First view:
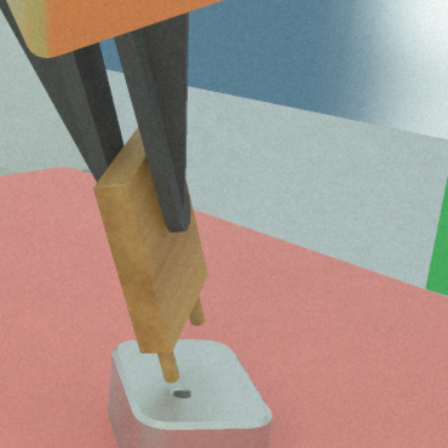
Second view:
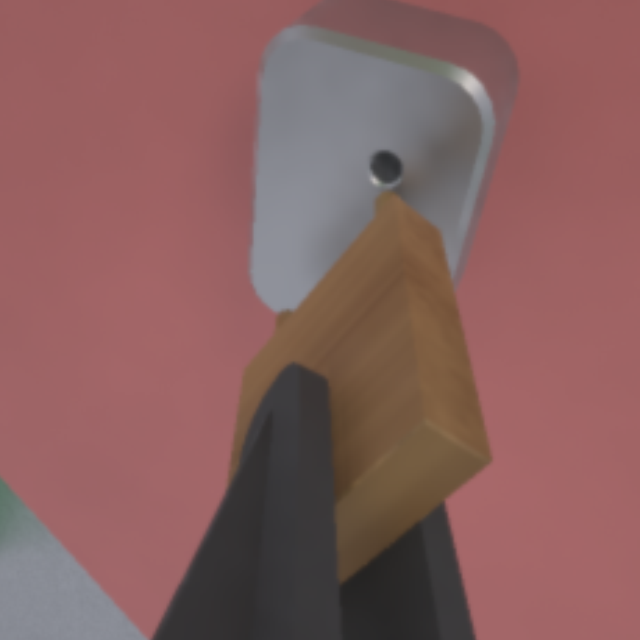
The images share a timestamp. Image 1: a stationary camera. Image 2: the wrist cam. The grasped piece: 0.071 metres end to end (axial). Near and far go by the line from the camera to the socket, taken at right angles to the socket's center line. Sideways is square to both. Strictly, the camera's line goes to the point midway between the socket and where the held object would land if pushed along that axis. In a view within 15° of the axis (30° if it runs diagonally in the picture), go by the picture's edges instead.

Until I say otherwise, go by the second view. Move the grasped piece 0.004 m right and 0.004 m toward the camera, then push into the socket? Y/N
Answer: No. Swing the grasped piece's rear end 16° left and 12° away from the camera, pivoting on its tip. Roll it 29° counterclockwise, as seen from its rear end. Then make that move, and slide it straight in.
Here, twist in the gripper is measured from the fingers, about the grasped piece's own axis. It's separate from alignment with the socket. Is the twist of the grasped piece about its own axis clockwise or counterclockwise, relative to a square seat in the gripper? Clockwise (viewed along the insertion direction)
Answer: clockwise
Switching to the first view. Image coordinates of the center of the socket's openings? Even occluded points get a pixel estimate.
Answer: [171, 370]
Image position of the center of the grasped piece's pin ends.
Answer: [185, 349]
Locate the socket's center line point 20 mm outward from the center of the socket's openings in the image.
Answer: [177, 313]
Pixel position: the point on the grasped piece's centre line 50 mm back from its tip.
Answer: [150, 215]
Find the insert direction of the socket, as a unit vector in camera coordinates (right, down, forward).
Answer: [-0.08, 0.93, 0.35]
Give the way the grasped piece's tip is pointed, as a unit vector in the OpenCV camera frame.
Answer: [0.23, 0.84, 0.49]
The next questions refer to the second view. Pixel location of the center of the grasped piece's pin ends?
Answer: [335, 264]
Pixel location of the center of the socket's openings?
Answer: [371, 243]
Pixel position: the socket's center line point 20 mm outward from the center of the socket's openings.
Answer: [335, 298]
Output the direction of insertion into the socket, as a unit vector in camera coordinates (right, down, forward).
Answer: [0.34, -0.66, 0.67]
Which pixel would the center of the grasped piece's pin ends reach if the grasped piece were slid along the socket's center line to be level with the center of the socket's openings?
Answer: [346, 248]
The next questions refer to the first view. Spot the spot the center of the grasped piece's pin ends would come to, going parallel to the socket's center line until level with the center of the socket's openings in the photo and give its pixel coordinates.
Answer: [184, 366]
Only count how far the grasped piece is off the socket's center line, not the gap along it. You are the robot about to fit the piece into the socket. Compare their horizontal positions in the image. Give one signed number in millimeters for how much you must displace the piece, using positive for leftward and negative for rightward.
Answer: +4 mm
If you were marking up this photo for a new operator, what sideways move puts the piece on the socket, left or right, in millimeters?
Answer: Left, 4 mm
